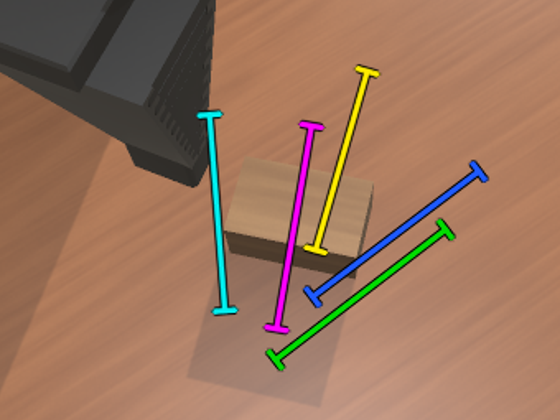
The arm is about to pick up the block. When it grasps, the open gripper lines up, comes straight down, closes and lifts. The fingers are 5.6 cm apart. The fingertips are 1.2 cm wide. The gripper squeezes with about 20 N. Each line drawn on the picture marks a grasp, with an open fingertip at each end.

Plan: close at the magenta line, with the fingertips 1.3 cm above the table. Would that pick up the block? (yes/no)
yes
